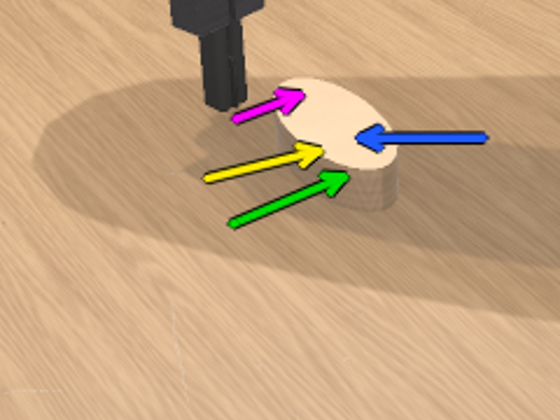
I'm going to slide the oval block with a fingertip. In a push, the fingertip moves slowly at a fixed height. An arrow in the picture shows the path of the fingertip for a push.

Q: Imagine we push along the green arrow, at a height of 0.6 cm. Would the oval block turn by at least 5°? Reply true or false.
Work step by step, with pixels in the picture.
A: The push goes from (232, 224) to (343, 176).
In the picture, it goes mostly right.
The center of mass is at (334, 142). Projected to the push's height, it's at (335, 151).
The push's line passes below the center of mass.
Pushing right, below the center of mass, turns it counterclockwise.
Answer: true
